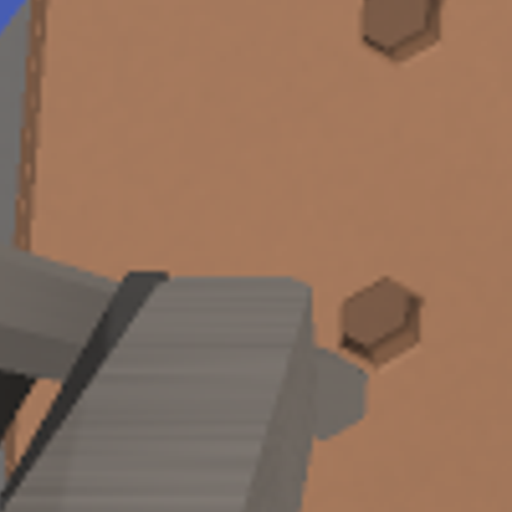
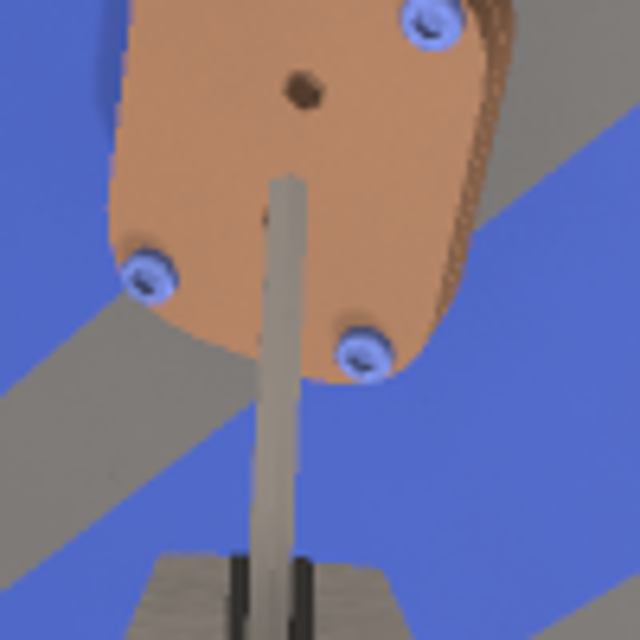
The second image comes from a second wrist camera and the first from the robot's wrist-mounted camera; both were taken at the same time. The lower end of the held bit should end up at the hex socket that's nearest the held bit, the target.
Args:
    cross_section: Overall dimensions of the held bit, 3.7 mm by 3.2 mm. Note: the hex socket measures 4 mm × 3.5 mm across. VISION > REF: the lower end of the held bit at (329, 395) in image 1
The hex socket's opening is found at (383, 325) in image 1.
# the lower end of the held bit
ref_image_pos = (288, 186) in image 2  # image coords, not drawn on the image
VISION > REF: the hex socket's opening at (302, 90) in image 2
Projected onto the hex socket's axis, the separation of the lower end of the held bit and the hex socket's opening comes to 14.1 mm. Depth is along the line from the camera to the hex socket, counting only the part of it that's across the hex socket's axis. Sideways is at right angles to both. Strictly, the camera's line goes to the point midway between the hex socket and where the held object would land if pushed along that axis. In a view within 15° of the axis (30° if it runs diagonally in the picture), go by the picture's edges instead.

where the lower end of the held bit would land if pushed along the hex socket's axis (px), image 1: (283, 312)
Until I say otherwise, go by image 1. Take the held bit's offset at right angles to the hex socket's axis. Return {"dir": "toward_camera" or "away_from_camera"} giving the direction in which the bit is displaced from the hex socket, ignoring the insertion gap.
{"dir": "toward_camera"}
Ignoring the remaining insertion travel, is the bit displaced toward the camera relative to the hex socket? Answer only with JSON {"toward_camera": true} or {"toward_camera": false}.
{"toward_camera": true}
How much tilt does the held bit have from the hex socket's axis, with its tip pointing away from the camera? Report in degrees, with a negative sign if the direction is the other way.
28
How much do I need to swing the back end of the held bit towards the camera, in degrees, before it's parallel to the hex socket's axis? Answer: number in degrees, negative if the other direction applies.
-28
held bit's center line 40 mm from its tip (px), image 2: (267, 610)
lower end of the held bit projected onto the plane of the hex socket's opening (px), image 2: (349, 113)
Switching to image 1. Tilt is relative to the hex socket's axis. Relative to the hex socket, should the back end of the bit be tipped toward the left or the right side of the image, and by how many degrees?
Toward the right side, 8 degrees
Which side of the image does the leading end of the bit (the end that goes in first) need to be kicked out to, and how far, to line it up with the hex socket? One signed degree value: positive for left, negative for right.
8°
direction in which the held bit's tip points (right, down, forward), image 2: [0.04, -0.75, 0.66]
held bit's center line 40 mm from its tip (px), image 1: (59, 322)
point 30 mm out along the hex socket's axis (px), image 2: (158, 252)
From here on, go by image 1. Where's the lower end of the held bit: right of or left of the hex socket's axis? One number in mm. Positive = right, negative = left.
-3.4
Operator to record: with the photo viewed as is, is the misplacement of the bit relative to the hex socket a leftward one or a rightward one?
Leftward
